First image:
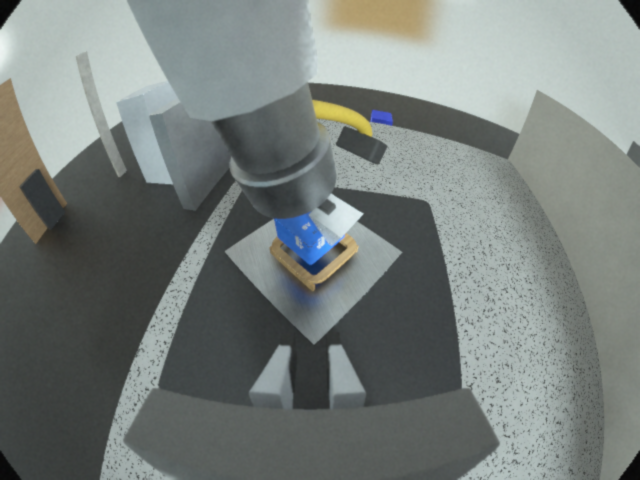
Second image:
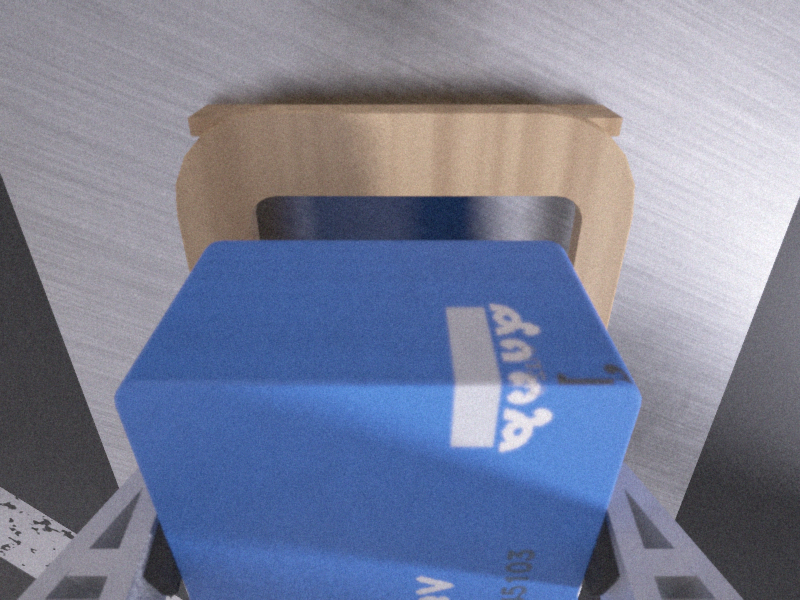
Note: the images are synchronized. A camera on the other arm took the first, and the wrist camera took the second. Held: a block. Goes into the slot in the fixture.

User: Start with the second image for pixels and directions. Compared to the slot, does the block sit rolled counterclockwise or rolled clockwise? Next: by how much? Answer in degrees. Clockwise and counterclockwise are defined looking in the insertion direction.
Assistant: 0 degrees
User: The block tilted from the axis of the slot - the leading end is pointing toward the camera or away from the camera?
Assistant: toward
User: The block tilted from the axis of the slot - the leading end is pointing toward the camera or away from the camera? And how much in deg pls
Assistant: toward, 3 degrees
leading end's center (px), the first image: (310, 236)
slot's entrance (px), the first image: (313, 246)
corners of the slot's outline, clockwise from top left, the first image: (278, 246), (313, 221), (349, 246), (314, 277)
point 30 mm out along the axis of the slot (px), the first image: (314, 228)
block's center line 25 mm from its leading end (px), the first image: (310, 220)
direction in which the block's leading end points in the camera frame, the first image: [-0.01, 0.62, 0.78]
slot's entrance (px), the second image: (414, 336)
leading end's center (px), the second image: (386, 379)
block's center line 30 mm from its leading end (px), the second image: (382, 535)
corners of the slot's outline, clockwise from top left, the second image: (246, 196), (586, 196), (542, 443), (283, 443)
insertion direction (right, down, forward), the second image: [0.00, -0.51, 0.86]
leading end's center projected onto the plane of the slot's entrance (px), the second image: (388, 336)
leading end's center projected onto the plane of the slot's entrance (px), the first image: (310, 243)
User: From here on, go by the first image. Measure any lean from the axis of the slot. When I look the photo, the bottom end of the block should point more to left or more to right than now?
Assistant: left
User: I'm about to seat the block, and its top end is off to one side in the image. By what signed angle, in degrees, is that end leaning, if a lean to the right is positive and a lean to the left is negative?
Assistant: -2°
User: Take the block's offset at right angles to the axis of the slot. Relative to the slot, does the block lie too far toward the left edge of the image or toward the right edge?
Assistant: It lies too far toward the left edge.
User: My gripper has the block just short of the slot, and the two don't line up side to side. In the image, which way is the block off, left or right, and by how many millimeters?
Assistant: Left, 3.6 mm
